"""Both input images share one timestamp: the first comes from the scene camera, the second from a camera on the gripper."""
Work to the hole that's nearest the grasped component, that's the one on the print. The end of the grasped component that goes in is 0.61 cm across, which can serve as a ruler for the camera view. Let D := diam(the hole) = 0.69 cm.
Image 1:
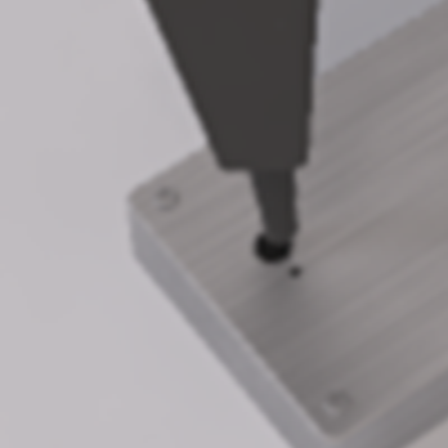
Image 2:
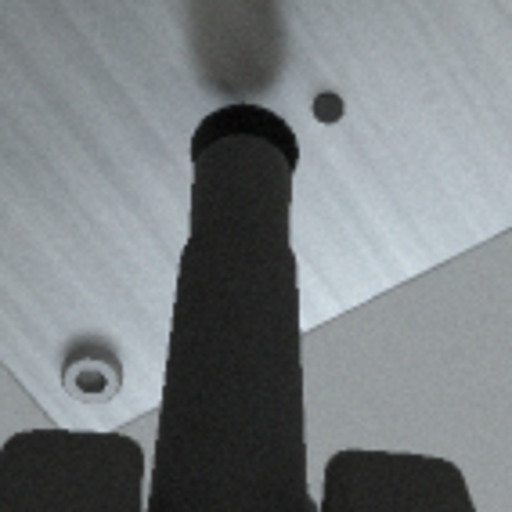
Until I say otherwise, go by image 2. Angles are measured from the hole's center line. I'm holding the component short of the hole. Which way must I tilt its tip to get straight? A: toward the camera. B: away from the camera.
B
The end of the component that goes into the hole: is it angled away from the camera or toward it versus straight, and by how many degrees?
Toward the camera, 3°
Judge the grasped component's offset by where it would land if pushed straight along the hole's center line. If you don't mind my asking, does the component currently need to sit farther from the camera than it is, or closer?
farther
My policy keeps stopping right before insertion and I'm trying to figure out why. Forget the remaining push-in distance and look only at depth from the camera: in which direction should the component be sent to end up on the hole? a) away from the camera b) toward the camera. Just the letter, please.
a
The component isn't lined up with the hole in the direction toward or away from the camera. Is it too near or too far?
Too near
